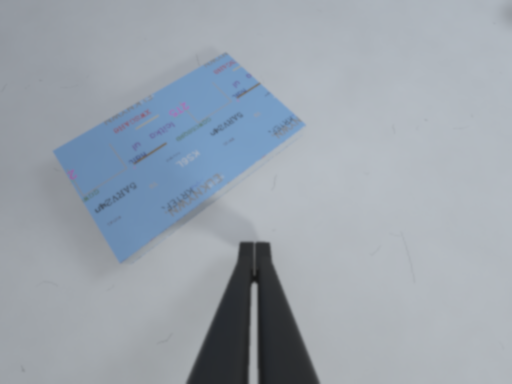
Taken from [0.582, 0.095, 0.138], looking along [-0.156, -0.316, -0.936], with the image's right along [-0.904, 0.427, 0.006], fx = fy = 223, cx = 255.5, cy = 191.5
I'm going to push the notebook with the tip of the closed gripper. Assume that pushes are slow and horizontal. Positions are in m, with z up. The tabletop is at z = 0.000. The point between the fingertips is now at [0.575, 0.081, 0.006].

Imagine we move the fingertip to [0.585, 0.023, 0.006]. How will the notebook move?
It slides along with almost no turn.
